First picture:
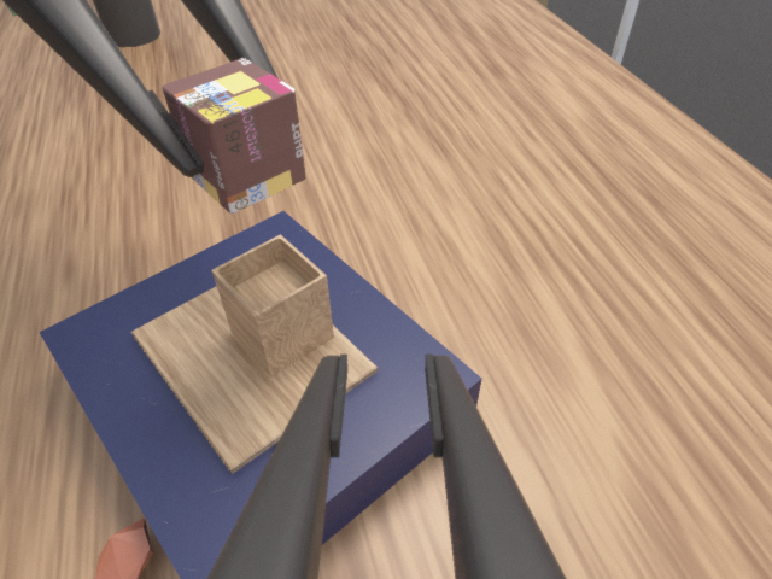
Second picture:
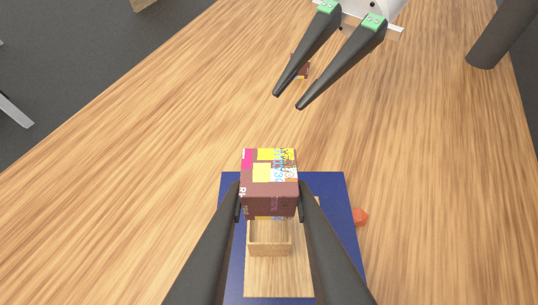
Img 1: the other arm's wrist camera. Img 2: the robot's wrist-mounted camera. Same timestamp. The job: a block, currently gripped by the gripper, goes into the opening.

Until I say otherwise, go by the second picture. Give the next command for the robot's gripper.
It's lined up and straight, so guide it straight in.
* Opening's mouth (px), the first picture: (268, 272)
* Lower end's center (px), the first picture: (247, 176)
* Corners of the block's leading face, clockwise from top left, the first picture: (188, 174), (260, 144), (306, 179), (231, 214)
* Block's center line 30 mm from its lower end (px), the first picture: (232, 110)
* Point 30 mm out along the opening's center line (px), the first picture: (258, 225)
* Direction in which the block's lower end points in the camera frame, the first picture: [0.01, 0.69, 0.72]
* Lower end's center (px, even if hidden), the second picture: (269, 197)
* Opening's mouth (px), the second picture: (269, 222)
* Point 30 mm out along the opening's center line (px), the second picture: (269, 210)
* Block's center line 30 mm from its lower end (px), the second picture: (269, 177)
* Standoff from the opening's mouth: 56 mm
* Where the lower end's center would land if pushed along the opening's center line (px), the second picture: (269, 222)
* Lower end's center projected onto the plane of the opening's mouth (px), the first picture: (268, 273)
